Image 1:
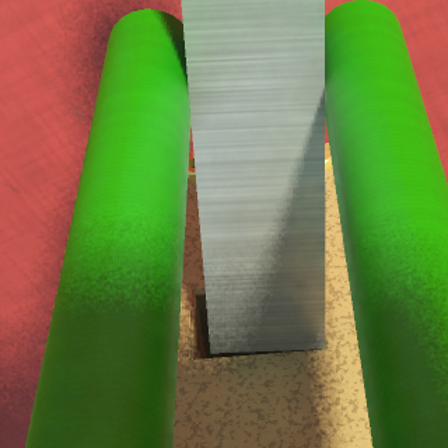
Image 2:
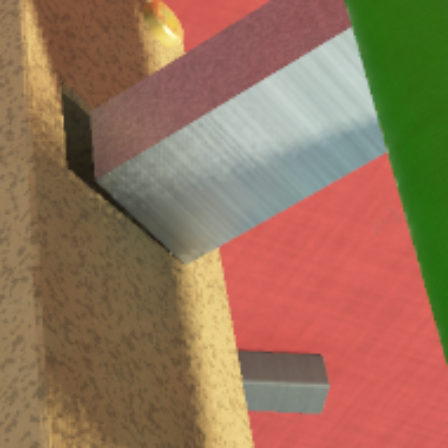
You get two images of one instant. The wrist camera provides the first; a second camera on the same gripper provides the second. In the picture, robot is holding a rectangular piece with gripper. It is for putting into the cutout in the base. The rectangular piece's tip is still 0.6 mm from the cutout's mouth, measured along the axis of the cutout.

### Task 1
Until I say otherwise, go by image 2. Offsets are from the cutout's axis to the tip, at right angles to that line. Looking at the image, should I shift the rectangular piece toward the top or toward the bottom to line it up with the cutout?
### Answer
Shift it toward the top of the image.

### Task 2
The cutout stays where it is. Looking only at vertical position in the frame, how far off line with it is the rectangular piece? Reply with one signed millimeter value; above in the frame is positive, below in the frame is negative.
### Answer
-2.1 mm

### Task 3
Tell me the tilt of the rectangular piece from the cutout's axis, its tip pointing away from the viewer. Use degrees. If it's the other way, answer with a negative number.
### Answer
-1

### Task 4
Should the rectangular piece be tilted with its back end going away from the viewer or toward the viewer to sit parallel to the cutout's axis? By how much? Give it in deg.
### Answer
toward, 1°

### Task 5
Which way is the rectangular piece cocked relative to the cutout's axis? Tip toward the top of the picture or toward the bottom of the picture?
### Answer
up

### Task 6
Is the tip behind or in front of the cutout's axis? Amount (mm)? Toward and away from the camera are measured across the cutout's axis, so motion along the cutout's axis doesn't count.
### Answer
in front, 0.5 mm
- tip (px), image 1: [266, 322]
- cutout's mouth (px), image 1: [256, 318]
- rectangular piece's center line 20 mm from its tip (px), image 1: [261, 205]
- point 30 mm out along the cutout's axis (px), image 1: [234, 134]
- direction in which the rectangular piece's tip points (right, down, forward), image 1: [0.05, 0.86, 0.51]
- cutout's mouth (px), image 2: [122, 173]
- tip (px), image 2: [137, 188]
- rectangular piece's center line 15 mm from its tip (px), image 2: [261, 115]
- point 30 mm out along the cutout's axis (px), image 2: [364, 8]
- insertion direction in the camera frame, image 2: [-0.74, 0.56, 0.37]
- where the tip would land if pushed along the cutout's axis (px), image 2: [133, 191]
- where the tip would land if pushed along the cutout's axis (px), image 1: [267, 326]
